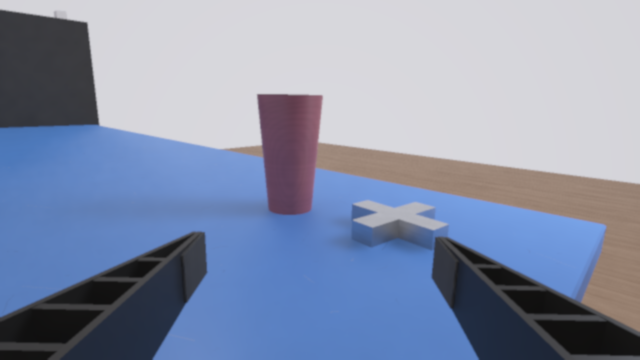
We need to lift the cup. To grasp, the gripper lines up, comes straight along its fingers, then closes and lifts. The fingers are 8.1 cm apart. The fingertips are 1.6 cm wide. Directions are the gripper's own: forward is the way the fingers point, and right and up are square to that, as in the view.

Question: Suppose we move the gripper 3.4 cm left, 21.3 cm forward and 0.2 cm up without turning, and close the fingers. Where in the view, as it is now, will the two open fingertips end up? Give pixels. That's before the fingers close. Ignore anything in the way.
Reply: [242, 154] and [328, 156]

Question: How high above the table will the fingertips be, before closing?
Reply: 5.9 cm

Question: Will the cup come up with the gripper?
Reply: No

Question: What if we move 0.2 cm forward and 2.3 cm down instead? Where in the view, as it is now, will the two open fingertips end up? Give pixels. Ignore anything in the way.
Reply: [211, 305] and [425, 310]

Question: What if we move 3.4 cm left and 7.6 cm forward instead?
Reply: [189, 195] and [333, 198]

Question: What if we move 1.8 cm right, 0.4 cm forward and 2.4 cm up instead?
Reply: [256, 184] and [485, 188]

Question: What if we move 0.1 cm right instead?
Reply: [209, 252] and [435, 257]

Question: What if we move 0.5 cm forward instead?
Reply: [210, 246] and [428, 251]

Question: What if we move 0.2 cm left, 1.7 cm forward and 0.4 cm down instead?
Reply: [216, 244] and [414, 248]
